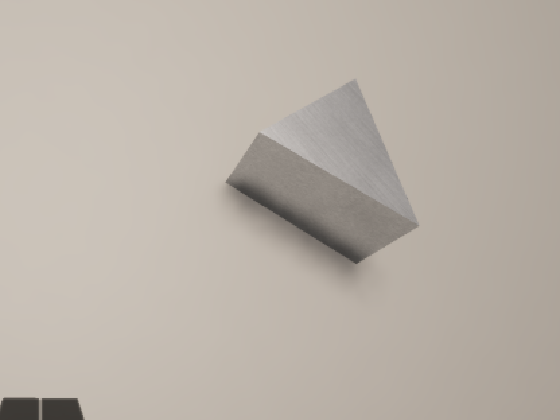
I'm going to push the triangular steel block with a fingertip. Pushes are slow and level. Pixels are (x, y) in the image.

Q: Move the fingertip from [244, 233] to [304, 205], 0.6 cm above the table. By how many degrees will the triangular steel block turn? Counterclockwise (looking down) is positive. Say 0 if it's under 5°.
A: 28
